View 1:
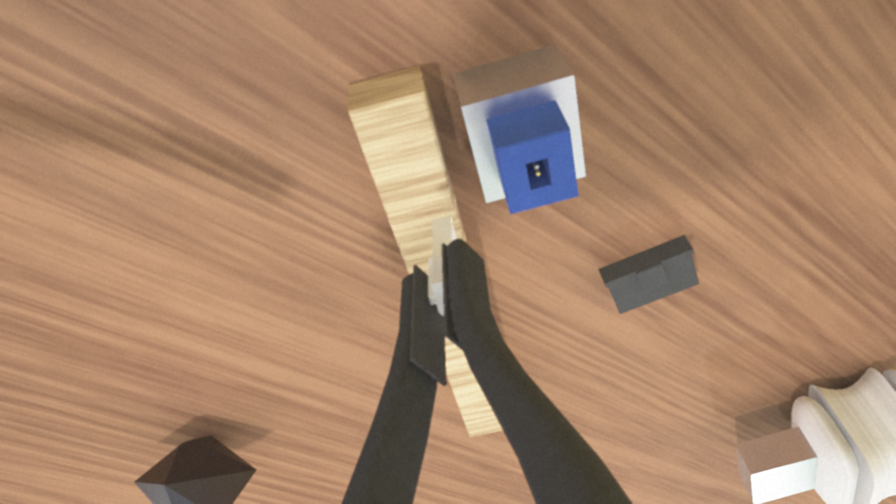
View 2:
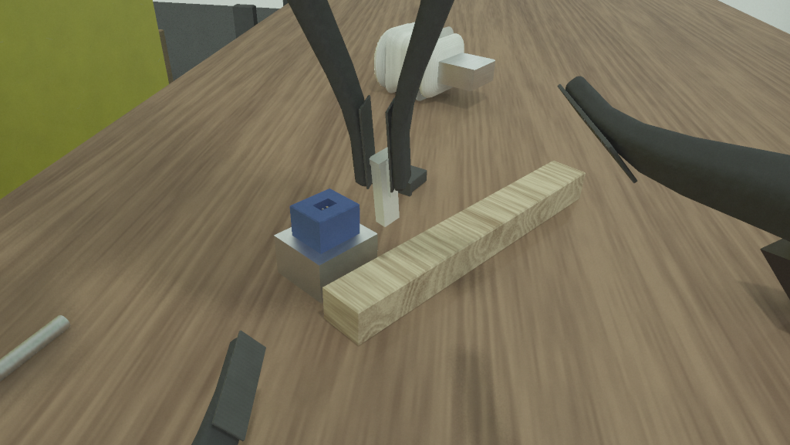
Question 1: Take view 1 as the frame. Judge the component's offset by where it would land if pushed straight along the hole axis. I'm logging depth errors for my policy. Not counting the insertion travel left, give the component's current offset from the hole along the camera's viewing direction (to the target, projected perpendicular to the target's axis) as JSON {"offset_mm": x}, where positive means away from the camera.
{"offset_mm": 7.7}

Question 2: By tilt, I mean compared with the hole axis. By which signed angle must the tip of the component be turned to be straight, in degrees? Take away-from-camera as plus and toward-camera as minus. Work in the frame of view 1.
-9°

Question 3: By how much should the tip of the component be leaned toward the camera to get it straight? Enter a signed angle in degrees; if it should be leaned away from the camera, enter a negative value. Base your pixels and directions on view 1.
9°

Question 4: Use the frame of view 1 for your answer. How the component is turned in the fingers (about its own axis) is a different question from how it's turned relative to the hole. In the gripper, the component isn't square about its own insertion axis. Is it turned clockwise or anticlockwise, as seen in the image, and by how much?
clockwise, 29°

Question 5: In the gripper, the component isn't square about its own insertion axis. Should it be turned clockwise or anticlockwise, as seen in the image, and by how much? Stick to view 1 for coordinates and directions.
anticlockwise, 29°

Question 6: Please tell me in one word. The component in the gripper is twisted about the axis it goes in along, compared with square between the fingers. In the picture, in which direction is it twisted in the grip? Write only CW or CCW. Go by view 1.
CW

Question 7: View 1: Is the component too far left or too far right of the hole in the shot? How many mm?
Left, 24.4 mm

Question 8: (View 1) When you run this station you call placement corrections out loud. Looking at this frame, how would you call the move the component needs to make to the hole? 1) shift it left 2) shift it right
2
